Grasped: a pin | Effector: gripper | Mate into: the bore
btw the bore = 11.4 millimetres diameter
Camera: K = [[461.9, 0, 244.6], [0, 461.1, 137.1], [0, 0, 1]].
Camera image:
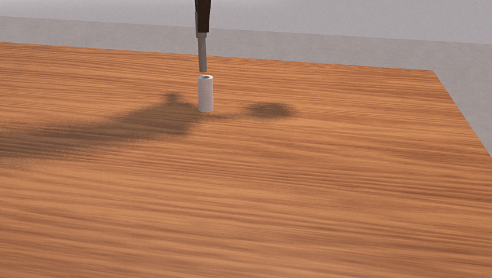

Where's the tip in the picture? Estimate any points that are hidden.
[203, 71]
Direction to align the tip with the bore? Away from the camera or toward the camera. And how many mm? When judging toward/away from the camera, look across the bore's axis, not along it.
Unclear from this view: somewhere between 4 mm toward and 14 mm away. A closer look or another angle would help.
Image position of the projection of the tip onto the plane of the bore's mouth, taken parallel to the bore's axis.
[203, 77]
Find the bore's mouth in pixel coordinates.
[205, 77]
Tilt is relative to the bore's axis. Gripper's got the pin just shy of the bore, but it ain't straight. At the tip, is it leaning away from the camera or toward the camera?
Toward
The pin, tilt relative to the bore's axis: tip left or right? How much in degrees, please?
Right, 2°
